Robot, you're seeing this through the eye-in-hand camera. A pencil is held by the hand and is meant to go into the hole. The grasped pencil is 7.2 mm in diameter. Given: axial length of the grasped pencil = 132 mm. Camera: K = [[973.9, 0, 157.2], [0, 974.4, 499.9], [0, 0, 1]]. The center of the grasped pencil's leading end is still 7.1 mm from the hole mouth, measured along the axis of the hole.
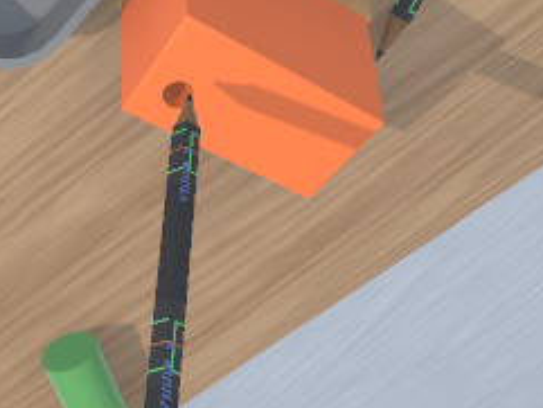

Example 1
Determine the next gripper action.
Tilt the pencil's back end 5 deg right, pivoting on its leading end. Move the pencil 3 mm left and 6 mm farther from the camera. Then guide it straight in.
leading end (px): (189, 95)
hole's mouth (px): (178, 95)
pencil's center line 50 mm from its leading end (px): (174, 264)
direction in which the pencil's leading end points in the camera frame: [0.08, -0.88, 0.46]
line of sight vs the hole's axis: 40 deg
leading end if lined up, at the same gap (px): (179, 116)
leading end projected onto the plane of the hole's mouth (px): (188, 74)
